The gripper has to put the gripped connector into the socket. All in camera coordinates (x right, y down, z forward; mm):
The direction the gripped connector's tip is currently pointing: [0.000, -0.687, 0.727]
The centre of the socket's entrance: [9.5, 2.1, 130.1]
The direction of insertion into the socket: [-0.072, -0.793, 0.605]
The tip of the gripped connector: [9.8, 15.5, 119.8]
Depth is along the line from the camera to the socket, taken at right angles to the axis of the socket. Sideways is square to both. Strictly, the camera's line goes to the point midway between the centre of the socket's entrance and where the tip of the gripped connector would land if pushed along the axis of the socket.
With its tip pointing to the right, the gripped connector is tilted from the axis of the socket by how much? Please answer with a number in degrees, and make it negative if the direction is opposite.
3

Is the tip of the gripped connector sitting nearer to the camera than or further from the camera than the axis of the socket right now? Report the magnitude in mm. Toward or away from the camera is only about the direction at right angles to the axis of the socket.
nearer, 0.2 mm

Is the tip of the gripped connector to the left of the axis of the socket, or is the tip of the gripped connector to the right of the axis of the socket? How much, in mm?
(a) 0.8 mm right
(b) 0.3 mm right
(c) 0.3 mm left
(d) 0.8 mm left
d

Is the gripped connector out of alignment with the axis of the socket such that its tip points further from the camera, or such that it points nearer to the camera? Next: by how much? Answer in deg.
further, 10 degrees
